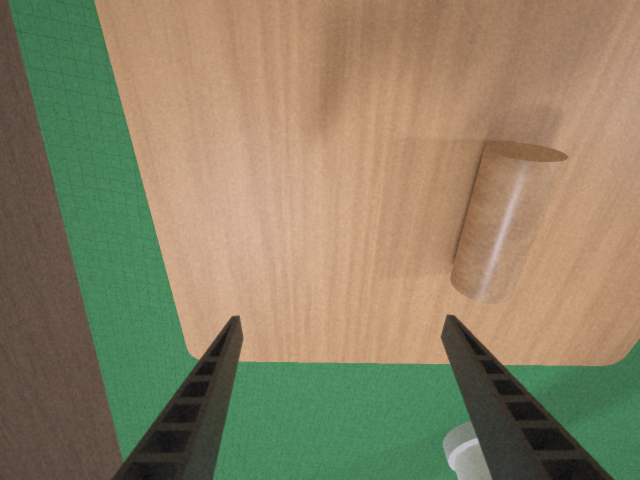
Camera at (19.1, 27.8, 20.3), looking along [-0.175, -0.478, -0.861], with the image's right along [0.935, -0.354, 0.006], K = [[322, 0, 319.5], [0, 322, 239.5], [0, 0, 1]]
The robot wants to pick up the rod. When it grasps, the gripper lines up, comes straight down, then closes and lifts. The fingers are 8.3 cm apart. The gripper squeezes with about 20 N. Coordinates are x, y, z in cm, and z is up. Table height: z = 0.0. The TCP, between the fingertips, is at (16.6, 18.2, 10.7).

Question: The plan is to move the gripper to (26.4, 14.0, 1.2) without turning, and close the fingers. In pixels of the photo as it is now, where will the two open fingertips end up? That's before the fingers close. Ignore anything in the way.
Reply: (430, 226) and (552, 226)

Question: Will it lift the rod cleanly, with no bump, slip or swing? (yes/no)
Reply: yes

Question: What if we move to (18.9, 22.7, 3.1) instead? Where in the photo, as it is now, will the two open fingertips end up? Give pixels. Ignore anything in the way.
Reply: (270, 154) and (424, 154)

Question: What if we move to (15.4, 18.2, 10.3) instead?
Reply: (219, 328) and (413, 327)

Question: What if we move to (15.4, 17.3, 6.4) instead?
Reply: (245, 286) and (398, 285)

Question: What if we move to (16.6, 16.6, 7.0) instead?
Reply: (270, 296) and (425, 295)

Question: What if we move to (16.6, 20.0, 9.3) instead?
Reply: (228, 275) and (425, 274)

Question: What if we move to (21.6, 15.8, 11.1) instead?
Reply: (377, 341) and (579, 340)

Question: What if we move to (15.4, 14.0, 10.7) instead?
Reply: (261, 392) and (434, 391)
